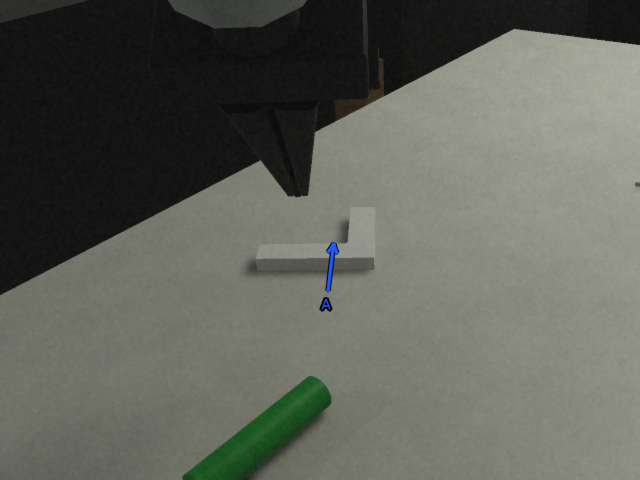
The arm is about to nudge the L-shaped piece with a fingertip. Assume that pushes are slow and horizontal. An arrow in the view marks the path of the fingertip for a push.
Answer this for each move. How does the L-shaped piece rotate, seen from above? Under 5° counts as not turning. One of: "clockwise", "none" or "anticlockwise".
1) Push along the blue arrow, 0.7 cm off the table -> none
